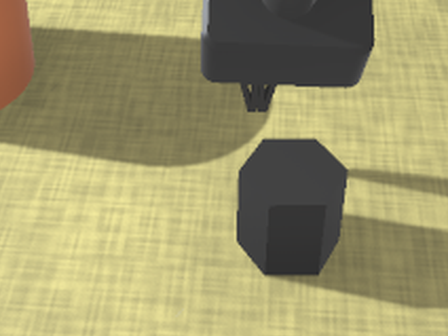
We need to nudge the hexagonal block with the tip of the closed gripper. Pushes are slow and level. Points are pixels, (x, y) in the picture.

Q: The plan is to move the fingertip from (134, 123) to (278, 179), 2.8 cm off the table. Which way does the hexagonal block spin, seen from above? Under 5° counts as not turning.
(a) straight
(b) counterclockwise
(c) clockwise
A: a
